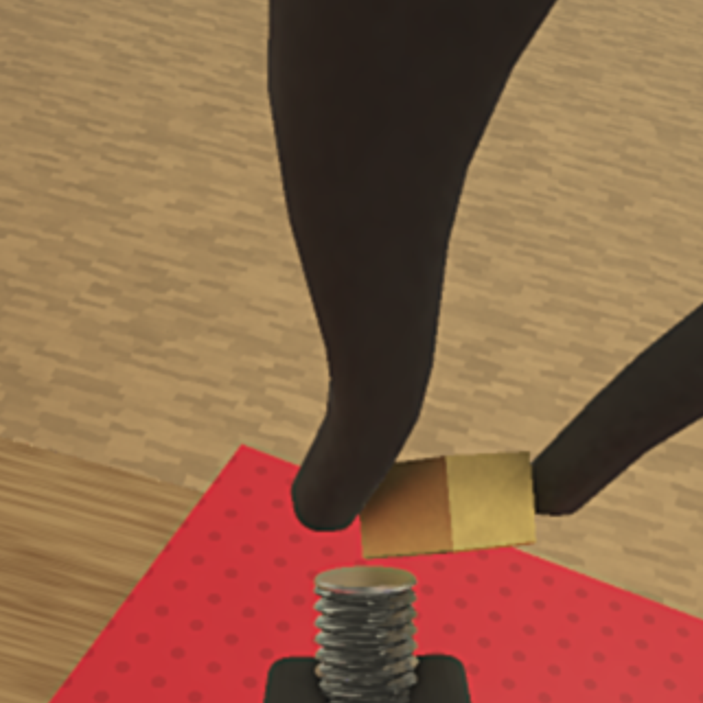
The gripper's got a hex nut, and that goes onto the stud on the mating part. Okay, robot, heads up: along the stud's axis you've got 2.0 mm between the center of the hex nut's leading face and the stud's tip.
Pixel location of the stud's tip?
[365, 576]

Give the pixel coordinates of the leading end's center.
[446, 551]

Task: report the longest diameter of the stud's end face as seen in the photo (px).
101 px

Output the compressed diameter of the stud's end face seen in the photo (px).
22 px

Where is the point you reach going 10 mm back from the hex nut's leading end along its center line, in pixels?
[438, 464]

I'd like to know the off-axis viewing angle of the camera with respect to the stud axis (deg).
77.4 degrees

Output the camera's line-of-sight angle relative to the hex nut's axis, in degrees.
88.5 degrees

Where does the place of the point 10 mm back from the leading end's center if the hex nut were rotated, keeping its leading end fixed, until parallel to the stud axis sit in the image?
[446, 464]

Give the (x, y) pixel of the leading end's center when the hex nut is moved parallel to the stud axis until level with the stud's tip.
[446, 568]

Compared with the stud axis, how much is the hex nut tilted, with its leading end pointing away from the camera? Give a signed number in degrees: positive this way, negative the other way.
-9.9

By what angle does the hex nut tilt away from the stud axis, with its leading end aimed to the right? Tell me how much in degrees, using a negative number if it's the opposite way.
4.7

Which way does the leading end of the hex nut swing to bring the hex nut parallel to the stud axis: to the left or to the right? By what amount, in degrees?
left, 4.7 degrees

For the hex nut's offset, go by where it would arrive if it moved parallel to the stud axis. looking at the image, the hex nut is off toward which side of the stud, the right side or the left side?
the right side

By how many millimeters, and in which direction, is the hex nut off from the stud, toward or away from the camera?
4 mm away from the camera

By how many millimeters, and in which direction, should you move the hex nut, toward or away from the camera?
4 mm toward the camera
